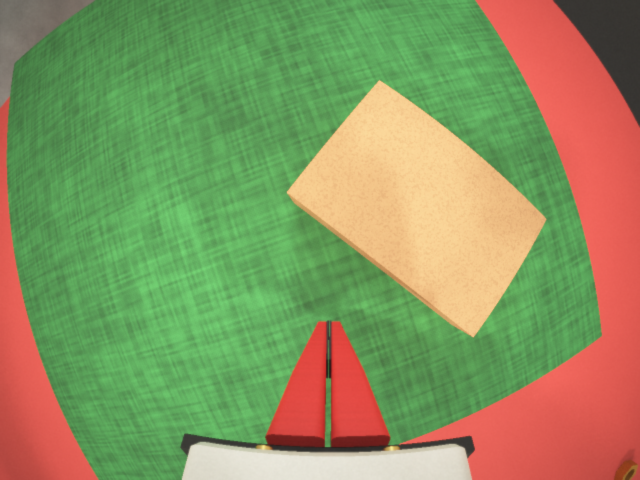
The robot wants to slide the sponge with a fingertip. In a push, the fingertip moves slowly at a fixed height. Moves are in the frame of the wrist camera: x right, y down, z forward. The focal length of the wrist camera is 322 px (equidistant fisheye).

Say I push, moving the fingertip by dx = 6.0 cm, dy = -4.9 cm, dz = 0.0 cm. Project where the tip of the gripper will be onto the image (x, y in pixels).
(466, 213)

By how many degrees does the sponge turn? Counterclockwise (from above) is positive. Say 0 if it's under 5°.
39

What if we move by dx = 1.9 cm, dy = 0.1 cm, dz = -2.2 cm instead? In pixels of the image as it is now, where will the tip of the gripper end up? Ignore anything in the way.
(384, 348)
